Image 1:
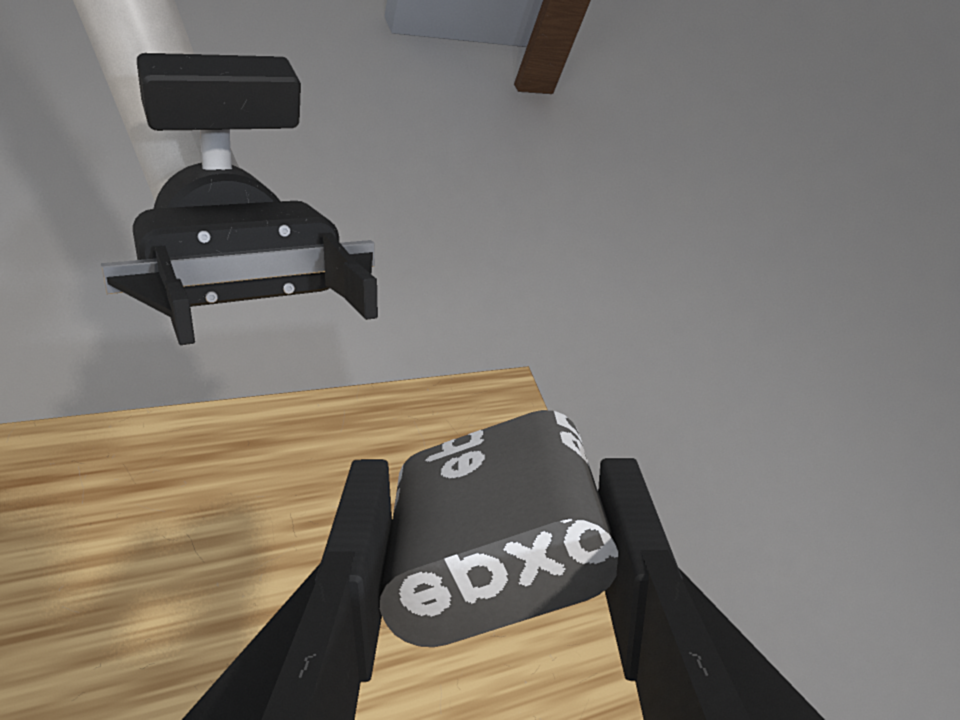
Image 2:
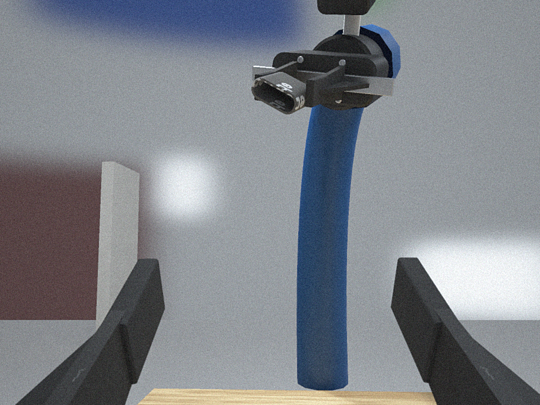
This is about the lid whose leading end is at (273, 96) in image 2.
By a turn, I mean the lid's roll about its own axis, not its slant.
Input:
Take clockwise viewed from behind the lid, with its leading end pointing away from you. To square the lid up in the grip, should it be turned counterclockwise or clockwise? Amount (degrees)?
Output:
20.6° clockwise
